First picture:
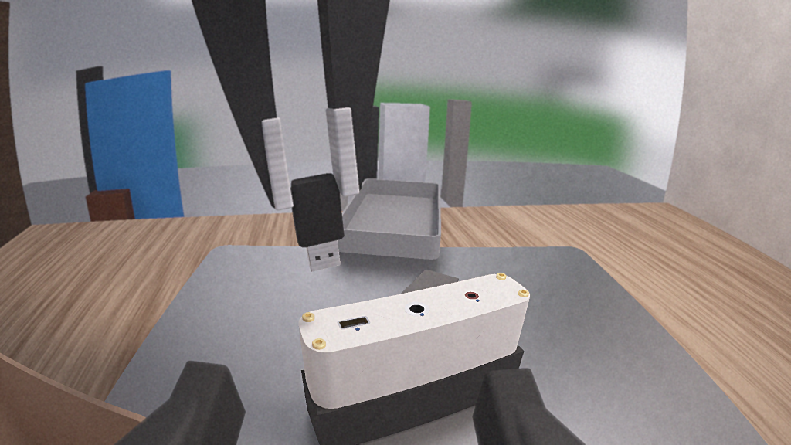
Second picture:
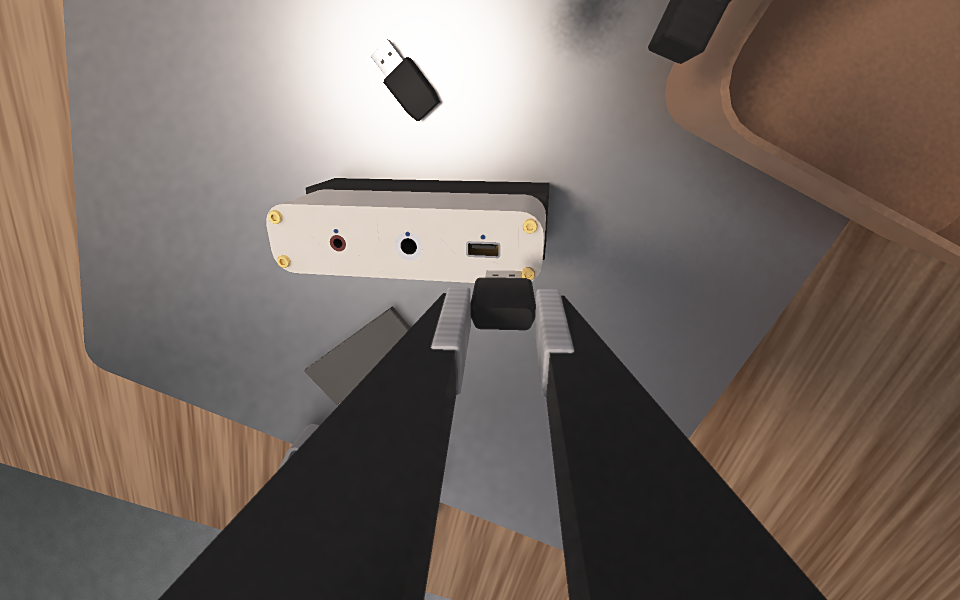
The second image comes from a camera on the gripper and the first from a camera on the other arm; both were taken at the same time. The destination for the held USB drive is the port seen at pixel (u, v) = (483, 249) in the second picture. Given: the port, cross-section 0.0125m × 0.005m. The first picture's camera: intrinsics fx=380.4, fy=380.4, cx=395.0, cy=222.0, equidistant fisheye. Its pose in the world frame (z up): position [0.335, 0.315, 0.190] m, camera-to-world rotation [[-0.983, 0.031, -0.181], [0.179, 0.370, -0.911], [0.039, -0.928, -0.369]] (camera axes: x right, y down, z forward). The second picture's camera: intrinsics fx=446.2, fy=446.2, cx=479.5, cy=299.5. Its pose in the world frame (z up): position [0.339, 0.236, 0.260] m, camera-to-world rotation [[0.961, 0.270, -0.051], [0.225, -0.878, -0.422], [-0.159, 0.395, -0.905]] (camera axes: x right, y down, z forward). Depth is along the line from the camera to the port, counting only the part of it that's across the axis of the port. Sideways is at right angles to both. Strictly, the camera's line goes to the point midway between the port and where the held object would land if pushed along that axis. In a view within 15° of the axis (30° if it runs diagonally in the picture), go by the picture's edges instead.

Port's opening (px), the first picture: (353, 322)
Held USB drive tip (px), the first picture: (324, 265)
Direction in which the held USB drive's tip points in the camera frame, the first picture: [0.03, 0.89, 0.45]
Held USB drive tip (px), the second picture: (503, 276)
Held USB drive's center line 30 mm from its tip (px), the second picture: (502, 309)
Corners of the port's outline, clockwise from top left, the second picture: (467, 243), (498, 244), (498, 256), (468, 254)
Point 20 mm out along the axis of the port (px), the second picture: (474, 265)
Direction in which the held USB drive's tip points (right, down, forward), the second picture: [0.06, -0.35, 0.93]
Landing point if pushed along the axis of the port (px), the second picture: (512, 249)
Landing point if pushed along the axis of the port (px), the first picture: (328, 328)

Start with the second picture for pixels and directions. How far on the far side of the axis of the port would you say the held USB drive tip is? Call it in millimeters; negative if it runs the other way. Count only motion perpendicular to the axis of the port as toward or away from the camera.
-5

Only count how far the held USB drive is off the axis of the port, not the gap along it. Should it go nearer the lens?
No

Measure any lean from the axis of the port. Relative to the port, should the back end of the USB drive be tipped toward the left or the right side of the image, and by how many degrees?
Toward the left side, 4 degrees

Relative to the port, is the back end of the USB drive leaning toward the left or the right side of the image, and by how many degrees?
Toward the right side, 4 degrees

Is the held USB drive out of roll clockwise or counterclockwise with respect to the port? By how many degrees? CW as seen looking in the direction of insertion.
0 degrees

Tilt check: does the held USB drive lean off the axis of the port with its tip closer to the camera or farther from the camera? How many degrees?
Farther, 5 degrees

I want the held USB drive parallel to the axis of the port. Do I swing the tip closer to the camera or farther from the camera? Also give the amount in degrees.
Closer, 5 degrees

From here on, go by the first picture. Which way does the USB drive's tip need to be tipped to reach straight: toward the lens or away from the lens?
Toward the lens, by 4°.

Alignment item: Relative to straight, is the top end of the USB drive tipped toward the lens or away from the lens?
The top end is tipped 4° toward the lens.
